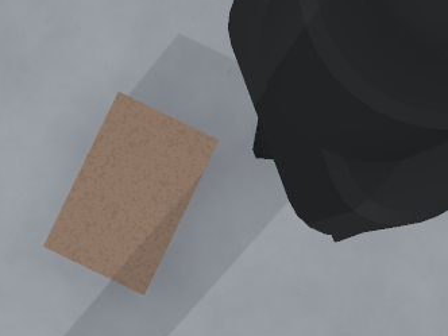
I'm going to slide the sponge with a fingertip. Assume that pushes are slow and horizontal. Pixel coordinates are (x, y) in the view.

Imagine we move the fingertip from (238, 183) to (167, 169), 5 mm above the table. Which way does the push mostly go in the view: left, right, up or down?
left

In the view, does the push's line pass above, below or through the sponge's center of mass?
Above it

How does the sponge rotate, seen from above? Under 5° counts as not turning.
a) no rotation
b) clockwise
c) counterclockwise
c
